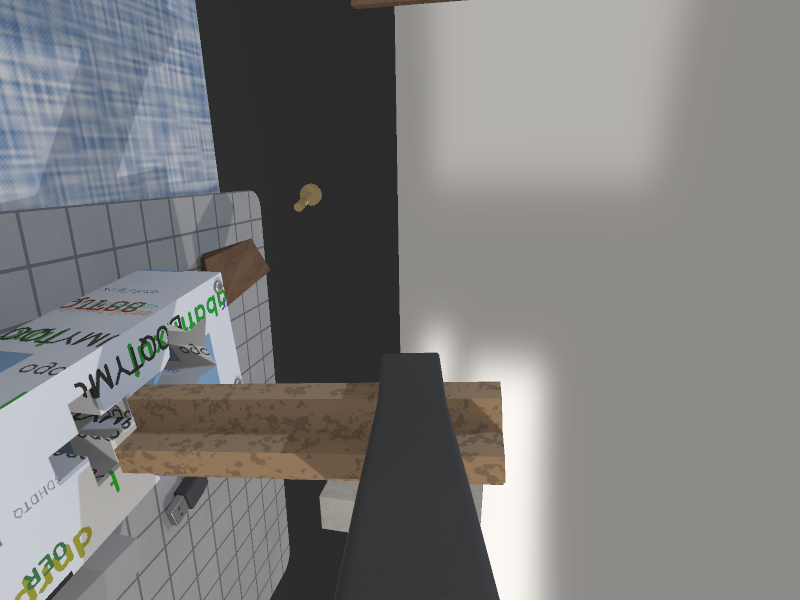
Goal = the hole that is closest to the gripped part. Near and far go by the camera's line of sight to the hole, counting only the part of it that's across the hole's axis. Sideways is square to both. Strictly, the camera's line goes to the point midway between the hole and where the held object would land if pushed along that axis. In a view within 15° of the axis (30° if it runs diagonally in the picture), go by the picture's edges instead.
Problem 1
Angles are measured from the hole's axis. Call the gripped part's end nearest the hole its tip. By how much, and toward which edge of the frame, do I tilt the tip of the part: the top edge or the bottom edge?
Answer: 5° toward the top edge
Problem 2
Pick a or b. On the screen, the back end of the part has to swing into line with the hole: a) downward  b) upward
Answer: a
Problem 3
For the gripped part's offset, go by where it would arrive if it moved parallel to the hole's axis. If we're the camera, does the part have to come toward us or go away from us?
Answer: toward us
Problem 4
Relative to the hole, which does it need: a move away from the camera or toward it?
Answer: toward
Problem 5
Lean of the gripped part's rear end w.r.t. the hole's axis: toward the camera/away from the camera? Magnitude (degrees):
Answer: 0°
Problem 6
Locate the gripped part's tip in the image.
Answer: (149, 430)
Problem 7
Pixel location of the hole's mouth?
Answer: (97, 436)
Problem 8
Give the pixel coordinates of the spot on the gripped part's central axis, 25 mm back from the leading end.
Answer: (211, 431)
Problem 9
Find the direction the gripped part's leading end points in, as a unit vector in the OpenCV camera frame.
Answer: [-0.99, 0.04, 0.17]
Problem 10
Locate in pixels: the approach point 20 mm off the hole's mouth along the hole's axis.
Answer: (146, 442)
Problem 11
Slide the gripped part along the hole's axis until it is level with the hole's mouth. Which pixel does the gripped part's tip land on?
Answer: (117, 426)
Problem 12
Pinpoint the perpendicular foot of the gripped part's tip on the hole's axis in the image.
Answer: (130, 440)
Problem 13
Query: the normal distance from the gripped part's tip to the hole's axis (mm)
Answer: 9.3 mm
